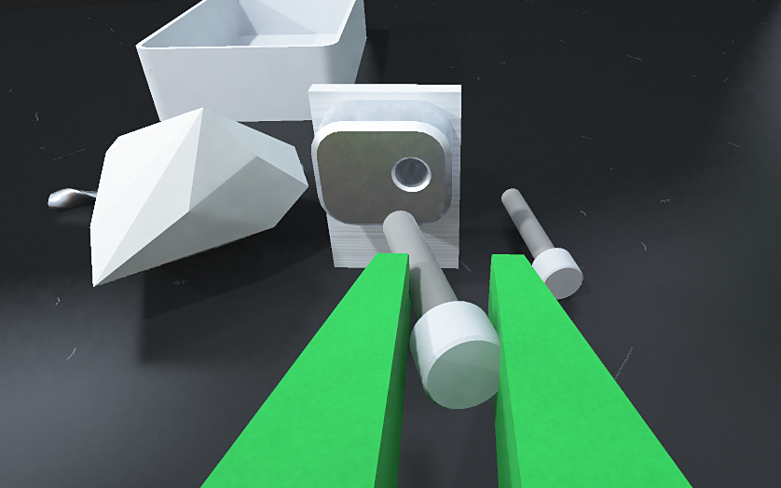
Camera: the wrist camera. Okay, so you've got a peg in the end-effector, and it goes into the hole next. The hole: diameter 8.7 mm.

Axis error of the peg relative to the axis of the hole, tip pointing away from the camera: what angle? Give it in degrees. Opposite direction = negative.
11
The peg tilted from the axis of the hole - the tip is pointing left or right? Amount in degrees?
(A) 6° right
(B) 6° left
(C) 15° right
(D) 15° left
D
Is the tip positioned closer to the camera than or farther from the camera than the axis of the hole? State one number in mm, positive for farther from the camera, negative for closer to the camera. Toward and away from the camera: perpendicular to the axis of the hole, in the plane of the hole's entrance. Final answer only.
0.5
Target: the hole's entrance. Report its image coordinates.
(411, 174)
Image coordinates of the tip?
(399, 225)
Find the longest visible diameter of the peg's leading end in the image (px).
33 px
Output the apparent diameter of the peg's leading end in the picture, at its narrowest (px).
29 px
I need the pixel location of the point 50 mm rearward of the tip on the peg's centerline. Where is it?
(467, 373)
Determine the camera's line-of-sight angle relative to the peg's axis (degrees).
28°
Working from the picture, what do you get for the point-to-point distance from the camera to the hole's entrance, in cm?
14.0 cm
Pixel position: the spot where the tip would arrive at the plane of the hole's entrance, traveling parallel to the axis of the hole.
(406, 175)
